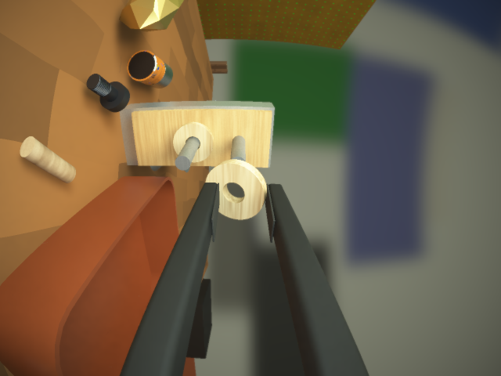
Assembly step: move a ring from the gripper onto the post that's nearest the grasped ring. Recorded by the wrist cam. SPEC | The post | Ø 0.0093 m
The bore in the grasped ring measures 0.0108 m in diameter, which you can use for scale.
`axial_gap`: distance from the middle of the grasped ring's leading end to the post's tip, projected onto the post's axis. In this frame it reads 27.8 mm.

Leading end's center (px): [237, 187]
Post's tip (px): [237, 164]
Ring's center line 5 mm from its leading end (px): [233, 192]
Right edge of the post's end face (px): [245, 164]
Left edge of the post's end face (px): [229, 163]
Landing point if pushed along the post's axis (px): [238, 163]
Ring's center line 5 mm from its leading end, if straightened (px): [237, 193]
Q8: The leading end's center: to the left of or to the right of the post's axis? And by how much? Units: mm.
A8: Right, 0.3 mm
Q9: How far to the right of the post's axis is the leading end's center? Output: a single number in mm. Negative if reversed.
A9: 0.3
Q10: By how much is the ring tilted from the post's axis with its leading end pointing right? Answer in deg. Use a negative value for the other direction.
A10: 19
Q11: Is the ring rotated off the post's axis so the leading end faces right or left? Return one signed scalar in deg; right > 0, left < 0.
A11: 19
